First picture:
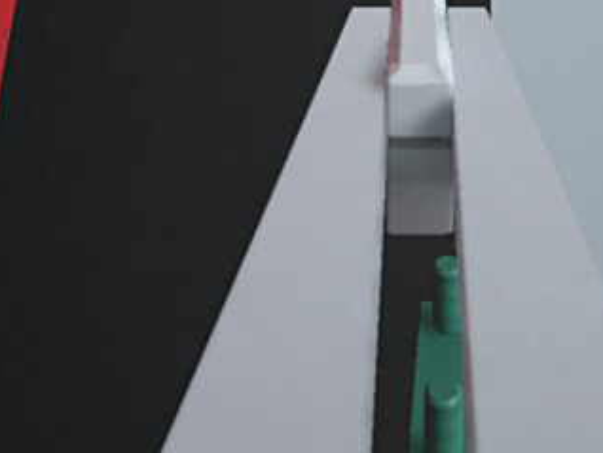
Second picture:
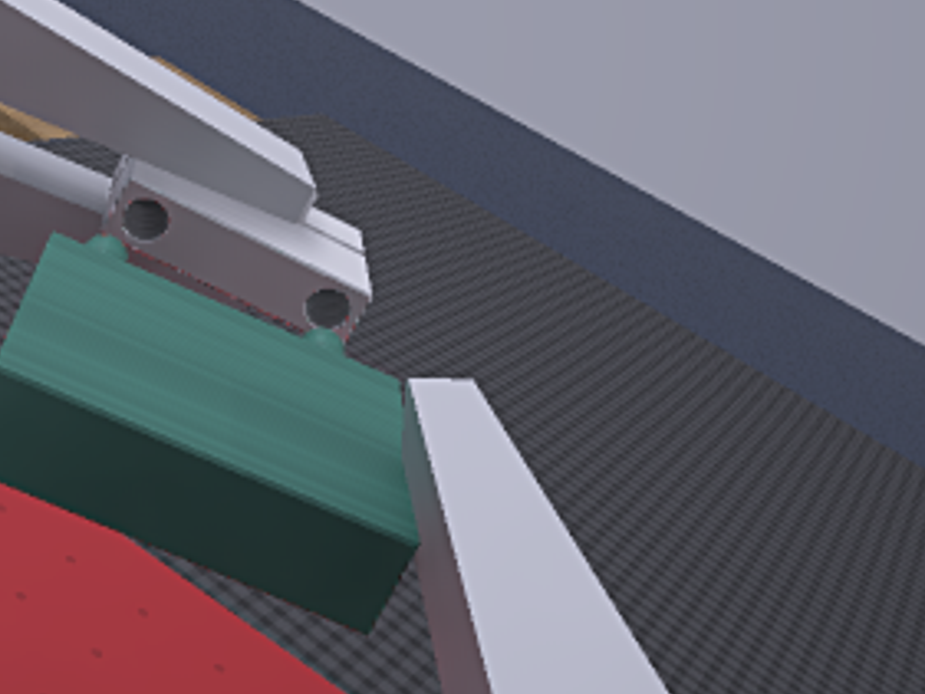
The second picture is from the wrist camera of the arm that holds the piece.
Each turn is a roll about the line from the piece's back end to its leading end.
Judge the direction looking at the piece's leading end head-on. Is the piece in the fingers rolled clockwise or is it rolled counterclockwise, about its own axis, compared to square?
counterclockwise
